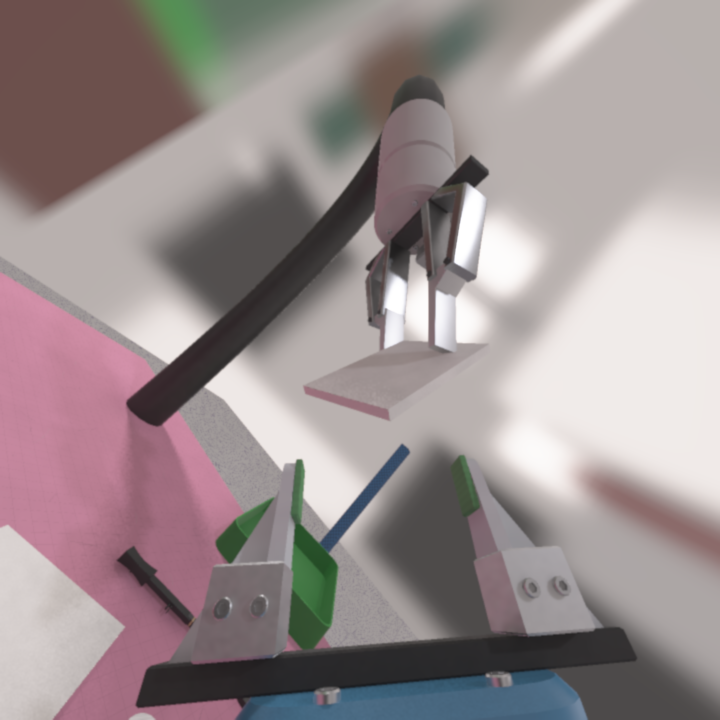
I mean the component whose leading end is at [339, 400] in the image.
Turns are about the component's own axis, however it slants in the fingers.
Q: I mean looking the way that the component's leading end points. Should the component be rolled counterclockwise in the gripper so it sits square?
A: no
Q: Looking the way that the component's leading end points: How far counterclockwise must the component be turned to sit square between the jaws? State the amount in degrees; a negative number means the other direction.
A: -23.9
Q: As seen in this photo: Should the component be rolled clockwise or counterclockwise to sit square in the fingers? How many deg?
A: 23.9° counterclockwise
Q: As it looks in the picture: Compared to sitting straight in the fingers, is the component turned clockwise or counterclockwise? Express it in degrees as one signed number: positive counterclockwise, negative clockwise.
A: -23.9
